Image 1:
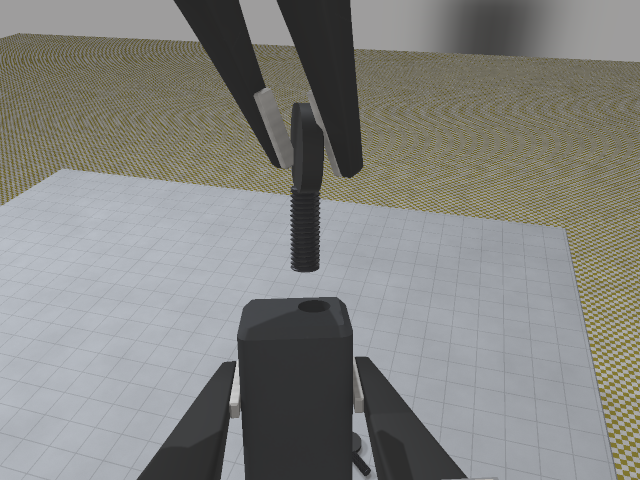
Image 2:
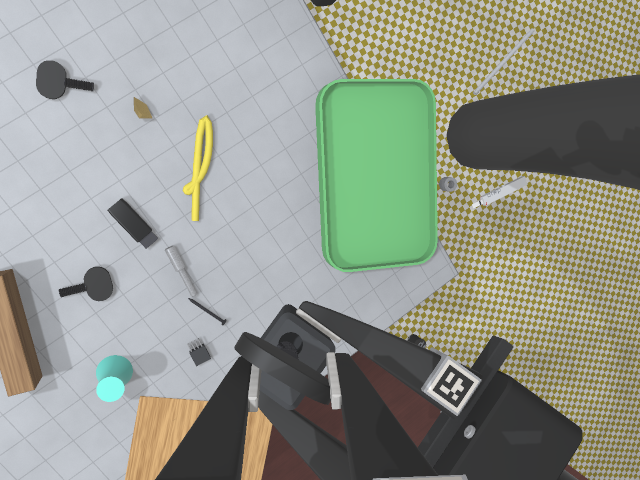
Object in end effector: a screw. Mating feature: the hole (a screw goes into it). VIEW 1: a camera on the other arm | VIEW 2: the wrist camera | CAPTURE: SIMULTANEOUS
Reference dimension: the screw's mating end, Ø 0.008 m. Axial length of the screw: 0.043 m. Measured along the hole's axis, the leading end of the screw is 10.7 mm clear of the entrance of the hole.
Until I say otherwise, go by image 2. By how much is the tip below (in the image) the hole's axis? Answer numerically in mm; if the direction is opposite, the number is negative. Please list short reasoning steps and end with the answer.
Tip at (285, 352), hole at (290, 344)
Gap along the axis ≈ 10.7 mm
Pushed straight in, it lands at (285, 348)
Its miss has a component of 4.0 px down in the image
Scale that way ≈ 2.82 px/mm
Offset = 4.0 / 2.82 = 1.4 mm
=> 1.4

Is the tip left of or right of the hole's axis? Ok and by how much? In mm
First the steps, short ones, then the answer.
Tip at (285, 352), hole at (290, 344)
Gap along the axis ≈ 10.7 mm
Pushed straight in, it lands at (285, 348)
Its miss has a component of 5.1 px left
Scale that way ≈ 2.79 px/mm
Offset = 5.1 / 2.79 = 1.8 mm
=> Left, 1.8 mm

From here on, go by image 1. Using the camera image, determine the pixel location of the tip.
(305, 268)

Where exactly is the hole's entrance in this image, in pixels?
(314, 306)

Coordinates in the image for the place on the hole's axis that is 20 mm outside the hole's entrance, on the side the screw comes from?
(313, 234)

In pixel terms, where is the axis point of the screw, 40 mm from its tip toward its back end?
(305, 114)

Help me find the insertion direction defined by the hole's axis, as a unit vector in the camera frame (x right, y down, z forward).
[0.01, 0.97, 0.26]

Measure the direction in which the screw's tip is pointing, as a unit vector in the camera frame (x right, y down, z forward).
[-0.01, 0.97, 0.26]

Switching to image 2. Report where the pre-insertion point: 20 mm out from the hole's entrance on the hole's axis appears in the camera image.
(290, 352)

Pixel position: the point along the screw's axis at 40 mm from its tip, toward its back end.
(286, 372)

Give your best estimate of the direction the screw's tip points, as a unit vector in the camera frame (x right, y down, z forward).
[-0.07, 0.09, 0.99]

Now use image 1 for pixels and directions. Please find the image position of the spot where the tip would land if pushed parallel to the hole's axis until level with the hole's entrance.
(305, 305)
